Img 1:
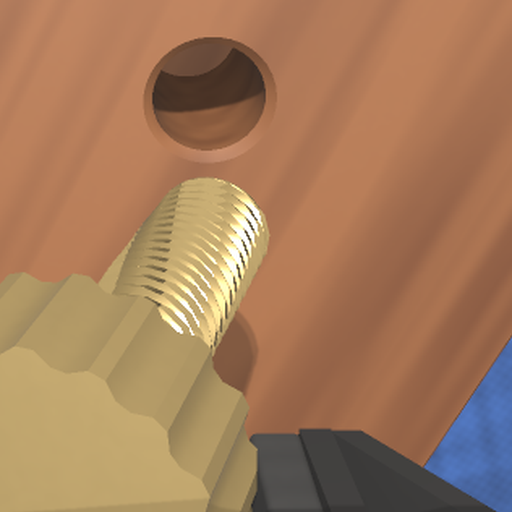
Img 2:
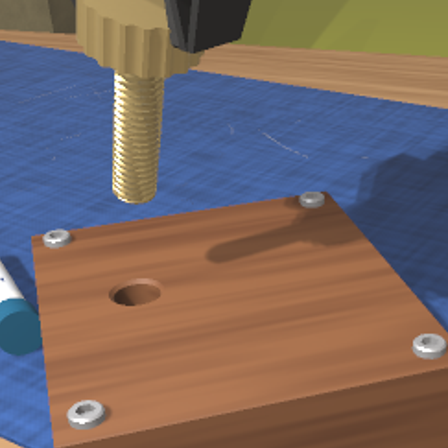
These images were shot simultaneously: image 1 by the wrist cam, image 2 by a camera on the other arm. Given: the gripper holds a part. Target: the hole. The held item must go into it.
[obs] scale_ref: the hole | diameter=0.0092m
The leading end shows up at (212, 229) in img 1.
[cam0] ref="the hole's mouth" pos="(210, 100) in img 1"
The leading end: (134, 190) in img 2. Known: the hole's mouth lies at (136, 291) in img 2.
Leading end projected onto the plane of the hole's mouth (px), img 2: (150, 291)
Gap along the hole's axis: 20.5 mm
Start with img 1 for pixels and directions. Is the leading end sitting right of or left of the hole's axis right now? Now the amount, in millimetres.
2.4 mm left
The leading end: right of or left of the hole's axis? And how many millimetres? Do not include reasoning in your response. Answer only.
2.4 mm left
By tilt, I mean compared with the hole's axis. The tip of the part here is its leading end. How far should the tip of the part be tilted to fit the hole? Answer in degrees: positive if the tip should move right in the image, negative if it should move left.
-19°
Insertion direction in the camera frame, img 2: [0.03, 0.80, 0.60]
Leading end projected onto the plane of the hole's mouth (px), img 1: (185, 123)
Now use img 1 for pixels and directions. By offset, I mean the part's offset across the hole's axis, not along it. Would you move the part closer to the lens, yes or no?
Yes
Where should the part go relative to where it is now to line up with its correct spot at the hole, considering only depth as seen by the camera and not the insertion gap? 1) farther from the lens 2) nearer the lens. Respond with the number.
2
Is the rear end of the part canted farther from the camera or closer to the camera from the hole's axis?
Closer
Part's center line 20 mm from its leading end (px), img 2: (139, 91)
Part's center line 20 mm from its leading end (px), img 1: (123, 369)
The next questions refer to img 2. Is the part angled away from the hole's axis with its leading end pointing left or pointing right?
Left
